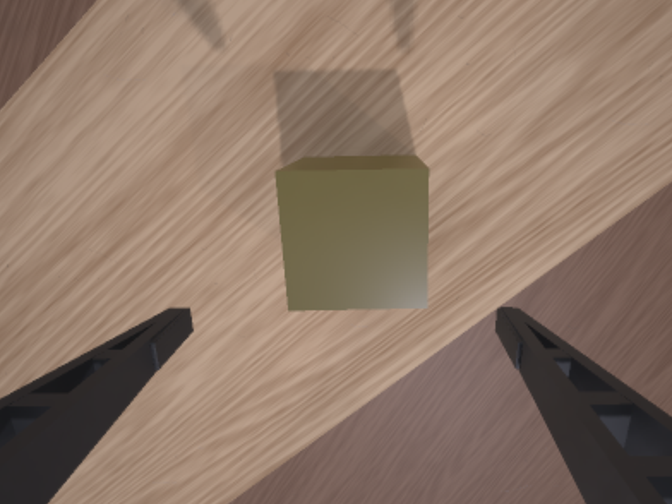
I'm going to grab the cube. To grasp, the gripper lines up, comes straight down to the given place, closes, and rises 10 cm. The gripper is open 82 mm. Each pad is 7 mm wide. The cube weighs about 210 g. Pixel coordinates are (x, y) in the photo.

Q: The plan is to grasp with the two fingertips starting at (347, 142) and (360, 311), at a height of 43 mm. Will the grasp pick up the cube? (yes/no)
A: yes
